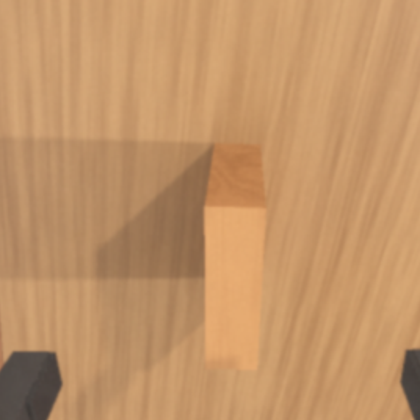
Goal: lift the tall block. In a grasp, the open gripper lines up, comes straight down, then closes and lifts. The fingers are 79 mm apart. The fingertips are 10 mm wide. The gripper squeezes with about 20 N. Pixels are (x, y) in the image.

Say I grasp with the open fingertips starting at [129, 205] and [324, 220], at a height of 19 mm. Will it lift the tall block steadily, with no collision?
Yes.
